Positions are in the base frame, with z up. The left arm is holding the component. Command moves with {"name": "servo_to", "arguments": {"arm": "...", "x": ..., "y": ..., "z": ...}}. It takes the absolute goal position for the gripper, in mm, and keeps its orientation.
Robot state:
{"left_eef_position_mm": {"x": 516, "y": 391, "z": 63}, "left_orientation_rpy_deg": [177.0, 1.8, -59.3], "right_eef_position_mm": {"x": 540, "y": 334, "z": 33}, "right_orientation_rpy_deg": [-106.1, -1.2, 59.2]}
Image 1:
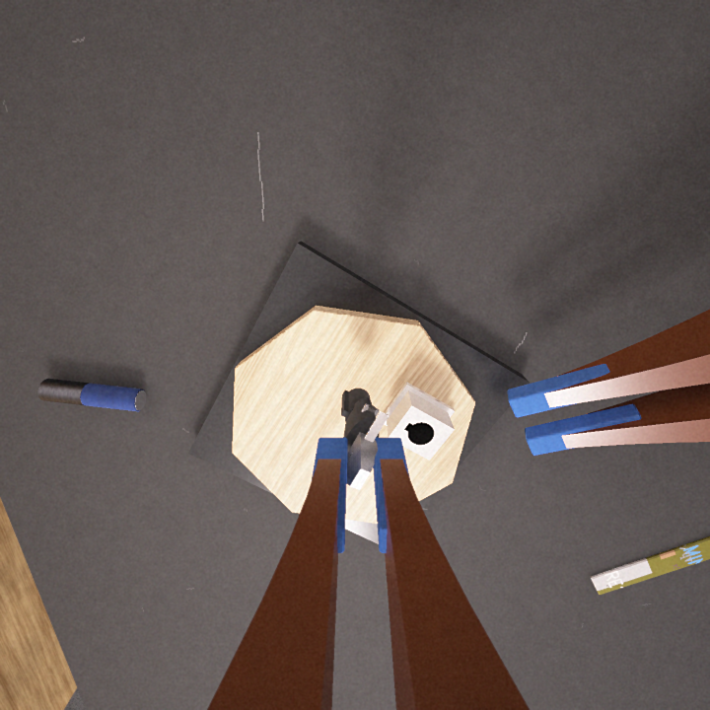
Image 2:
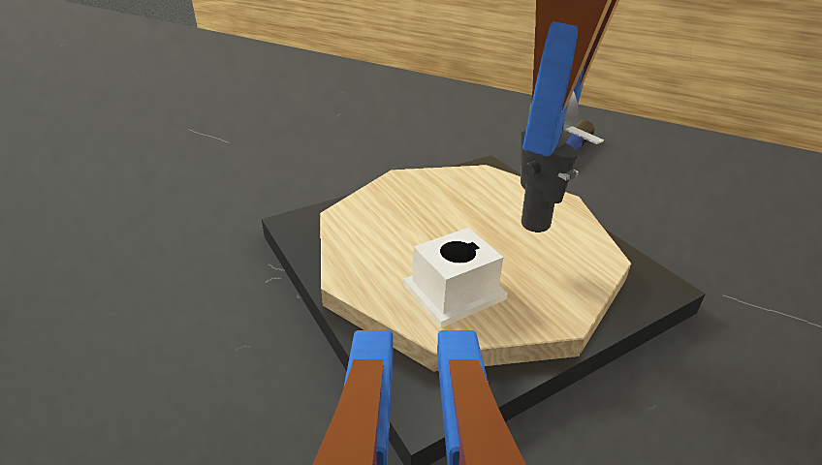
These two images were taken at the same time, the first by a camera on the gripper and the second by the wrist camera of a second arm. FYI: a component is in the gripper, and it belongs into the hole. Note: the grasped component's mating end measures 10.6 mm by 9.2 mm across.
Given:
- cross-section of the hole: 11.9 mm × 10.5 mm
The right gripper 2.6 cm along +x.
{"name": "servo_to", "arguments": {"arm": "right", "x": 566, "y": 334, "z": 33}}
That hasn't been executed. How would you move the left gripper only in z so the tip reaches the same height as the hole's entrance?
{"name": "servo_to", "arguments": {"arm": "left", "x": 516, "y": 391, "z": 63}}
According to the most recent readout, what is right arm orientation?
[-106.1, -1.2, 59.2]
